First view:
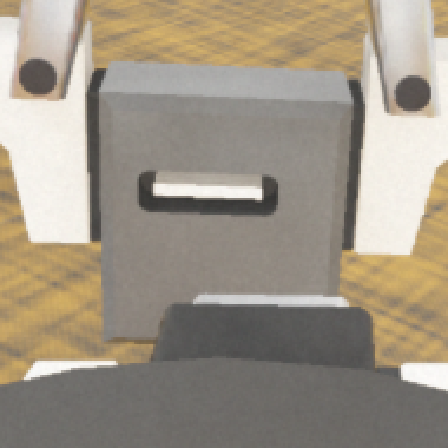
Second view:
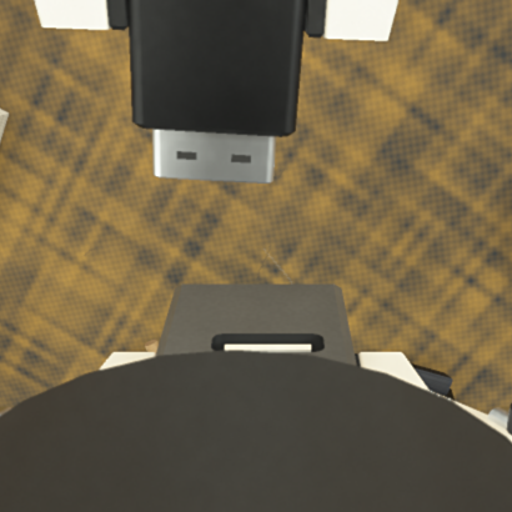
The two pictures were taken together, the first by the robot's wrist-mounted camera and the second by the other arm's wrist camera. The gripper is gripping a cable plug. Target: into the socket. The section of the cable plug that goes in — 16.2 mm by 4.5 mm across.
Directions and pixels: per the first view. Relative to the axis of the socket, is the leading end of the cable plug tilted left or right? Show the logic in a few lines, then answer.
Leading end at (271, 313)
10 mm back along its center line: (266, 360)
If it were straight, that would be at (273, 358)
The difference has a component of 7.2 px left
At about 10.27 px/mm, that's 7.2 / 10.27 = 0.7 mm
Its back end leans asin(0.7 / 10) = 4° that way, so its leading end points right
So: Right
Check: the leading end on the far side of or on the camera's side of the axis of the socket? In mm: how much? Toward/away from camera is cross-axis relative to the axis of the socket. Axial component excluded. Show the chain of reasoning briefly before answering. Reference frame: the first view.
The first view: leading end at (271, 313), socket at (208, 193)
The second view: leading end at (213, 176), socket at (267, 342)
Let g be the gap along the axis, d the offset away from the first view's camera, and s the offset to the right in the first view
s ≈ 7.1 mm
In the first view it looks 12.0 mm out along the axis: 0.35 g + 0.94 d - 0.06 s = 12.0
In the second view it looks 22.7 mm out along the axis: 0.85 g + 0.52 d - 0.01 s = 22.7
Solving: g = 24.2 mm, d = 4.2 mm
So: 4.2 mm to the far side
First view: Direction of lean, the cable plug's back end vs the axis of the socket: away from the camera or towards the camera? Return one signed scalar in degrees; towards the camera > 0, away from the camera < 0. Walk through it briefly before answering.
Leading end at (271, 313)
10 mm back along its center line: (266, 360)
If it were straight, that would be at (273, 358)
The difference has a component of 1.9 px away from the camera
At about 9.09 px/mm, that's 1.9 / 9.09 = 0.2 mm
Its back end leans asin(0.2 / 10) = 1° that way, so its leading end points towards the camera
So: -1
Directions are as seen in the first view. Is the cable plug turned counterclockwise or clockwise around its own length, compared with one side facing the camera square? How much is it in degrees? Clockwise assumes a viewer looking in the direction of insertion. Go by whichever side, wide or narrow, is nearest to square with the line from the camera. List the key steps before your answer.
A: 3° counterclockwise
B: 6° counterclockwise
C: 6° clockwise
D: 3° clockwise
Across its leading end, its midline runs from (194, 312) to (348, 315)
Square to the camera, that would run from (194, 305) to (347, 322)
So it's rolled about 6° counterclockwise
So: B
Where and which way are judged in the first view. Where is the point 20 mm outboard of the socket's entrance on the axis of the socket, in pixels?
(203, 259)
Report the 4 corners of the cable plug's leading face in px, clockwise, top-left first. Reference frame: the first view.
(193, 292), (349, 295), (347, 334), (194, 331)
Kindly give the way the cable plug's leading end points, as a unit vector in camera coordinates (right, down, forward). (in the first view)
[0.02, -0.46, 0.89]
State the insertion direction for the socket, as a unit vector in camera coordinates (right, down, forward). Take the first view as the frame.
[-0.05, -0.44, 0.90]
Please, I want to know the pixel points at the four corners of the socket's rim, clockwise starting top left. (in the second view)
(212, 333), (323, 333), (325, 352), (209, 352)
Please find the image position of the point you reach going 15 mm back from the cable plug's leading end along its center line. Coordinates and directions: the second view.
(216, 58)
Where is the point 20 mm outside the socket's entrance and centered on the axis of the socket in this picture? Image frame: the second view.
(267, 215)
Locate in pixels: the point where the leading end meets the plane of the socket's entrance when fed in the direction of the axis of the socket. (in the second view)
(221, 328)
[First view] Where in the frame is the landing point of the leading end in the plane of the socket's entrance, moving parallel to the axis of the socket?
(266, 228)
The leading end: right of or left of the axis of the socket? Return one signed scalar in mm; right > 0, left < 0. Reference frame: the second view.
-7.0
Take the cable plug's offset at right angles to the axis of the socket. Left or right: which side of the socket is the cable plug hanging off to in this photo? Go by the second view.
left
